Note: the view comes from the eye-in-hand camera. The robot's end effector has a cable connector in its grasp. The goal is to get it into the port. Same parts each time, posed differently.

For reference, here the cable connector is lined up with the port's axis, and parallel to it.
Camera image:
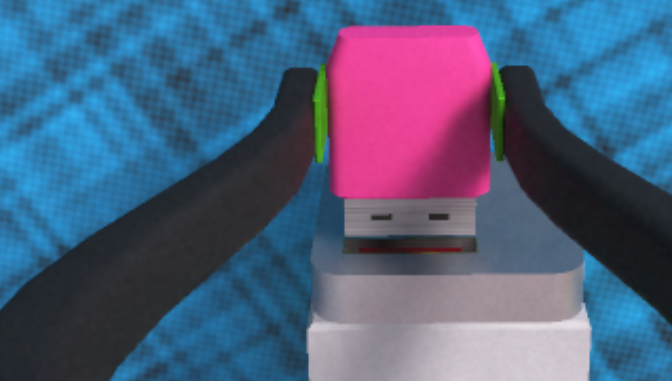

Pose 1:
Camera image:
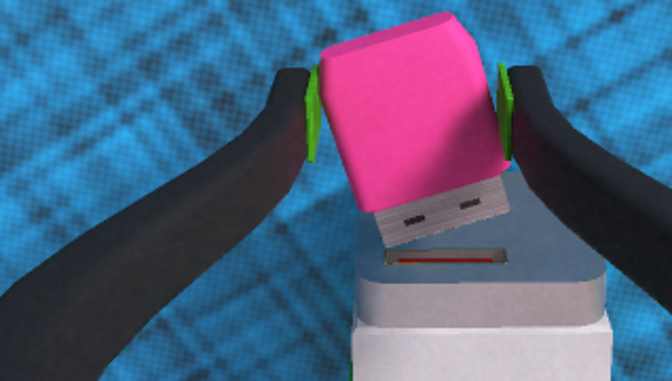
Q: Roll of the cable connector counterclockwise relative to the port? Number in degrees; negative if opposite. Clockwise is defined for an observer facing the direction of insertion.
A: 3.3
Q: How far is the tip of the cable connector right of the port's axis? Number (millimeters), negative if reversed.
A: 0.3
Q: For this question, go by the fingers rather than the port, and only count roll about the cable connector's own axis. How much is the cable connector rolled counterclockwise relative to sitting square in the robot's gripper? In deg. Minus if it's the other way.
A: 3.5
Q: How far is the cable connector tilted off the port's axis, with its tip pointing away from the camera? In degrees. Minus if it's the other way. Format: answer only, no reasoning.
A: 2.2
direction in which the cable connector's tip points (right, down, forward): [0.29, 0.90, 0.32]

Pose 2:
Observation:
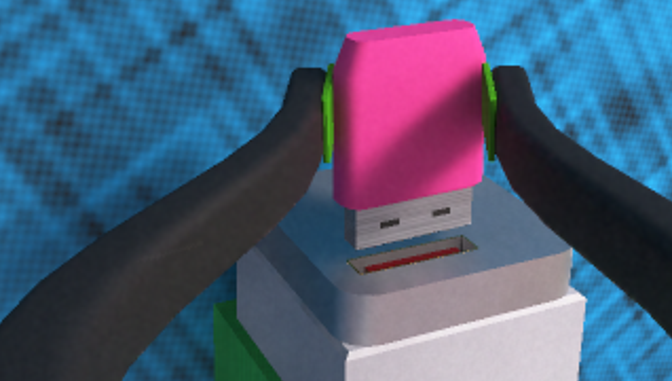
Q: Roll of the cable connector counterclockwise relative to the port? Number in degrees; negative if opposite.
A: -0.2
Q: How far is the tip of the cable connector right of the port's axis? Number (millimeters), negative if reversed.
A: -1.1
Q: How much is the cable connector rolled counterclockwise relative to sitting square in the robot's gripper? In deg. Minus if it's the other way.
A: 28.5
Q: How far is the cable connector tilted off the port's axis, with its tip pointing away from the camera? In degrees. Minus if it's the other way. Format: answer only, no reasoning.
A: -0.7
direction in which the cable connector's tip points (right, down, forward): [-0.01, 0.96, 0.28]

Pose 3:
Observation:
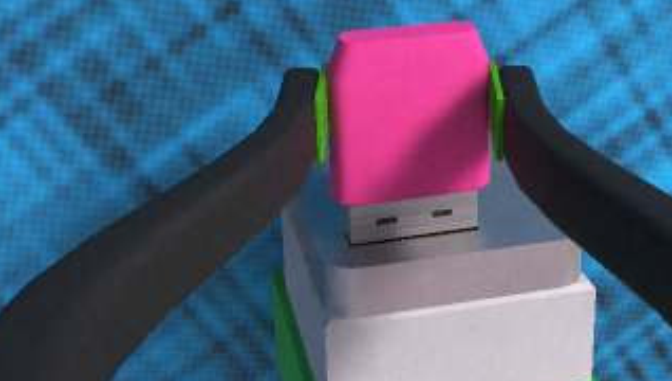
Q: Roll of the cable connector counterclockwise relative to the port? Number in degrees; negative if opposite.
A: 0.0
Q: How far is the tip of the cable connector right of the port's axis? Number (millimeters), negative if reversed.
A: 0.0
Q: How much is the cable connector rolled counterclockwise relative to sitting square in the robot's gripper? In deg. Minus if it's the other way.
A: 14.5
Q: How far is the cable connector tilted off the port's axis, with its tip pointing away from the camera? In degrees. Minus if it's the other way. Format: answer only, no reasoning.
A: 0.3
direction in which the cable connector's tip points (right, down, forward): [0.02, 0.95, 0.32]

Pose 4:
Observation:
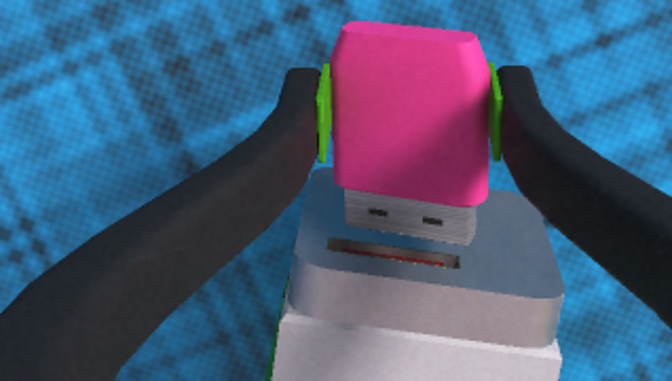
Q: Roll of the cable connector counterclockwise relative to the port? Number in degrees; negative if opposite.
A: -20.6
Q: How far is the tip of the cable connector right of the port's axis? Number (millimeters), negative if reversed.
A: 2.3
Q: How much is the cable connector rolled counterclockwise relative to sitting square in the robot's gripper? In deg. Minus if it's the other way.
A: -20.6
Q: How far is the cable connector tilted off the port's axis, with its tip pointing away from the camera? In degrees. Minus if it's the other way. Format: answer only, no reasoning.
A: 5.7
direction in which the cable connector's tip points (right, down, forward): [0.01, 0.95, 0.32]

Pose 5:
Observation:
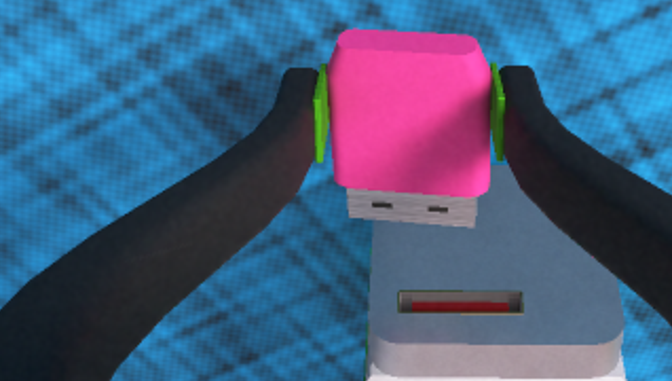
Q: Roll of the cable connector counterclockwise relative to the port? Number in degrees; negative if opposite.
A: -7.9
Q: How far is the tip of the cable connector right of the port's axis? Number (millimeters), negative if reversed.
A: -9.1
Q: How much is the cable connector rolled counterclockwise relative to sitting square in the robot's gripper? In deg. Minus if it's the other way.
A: -9.0
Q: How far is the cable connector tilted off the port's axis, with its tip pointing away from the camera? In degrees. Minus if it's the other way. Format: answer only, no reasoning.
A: -3.0
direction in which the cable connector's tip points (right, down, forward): [0.03, 0.85, 0.52]
